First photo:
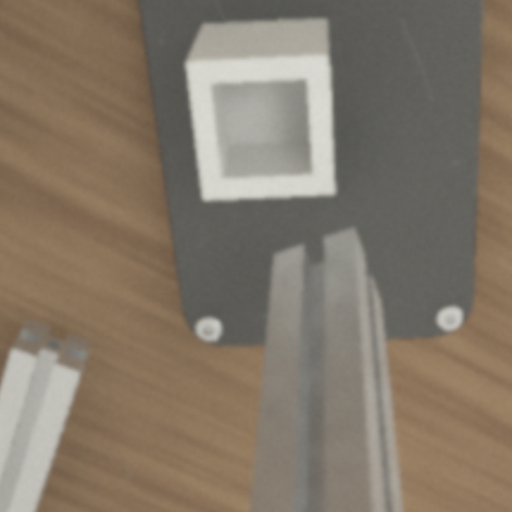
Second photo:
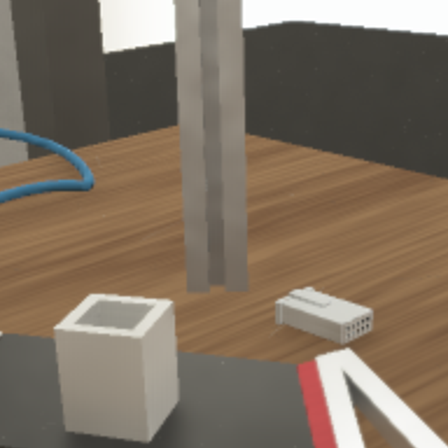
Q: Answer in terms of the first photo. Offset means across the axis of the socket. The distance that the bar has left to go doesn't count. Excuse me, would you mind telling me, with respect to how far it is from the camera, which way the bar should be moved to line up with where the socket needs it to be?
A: Nearer the camera
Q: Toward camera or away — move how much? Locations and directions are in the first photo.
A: 23.2 mm toward the camera.
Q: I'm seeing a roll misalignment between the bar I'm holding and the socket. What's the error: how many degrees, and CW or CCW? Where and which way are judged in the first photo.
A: 17° CCW
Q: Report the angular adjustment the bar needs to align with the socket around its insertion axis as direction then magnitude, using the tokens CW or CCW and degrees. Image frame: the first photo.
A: CW 17
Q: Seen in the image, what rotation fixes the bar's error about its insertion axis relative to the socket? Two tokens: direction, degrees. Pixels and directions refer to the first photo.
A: clockwise 17
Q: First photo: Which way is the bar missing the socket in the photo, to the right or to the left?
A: It's missing it to the right.
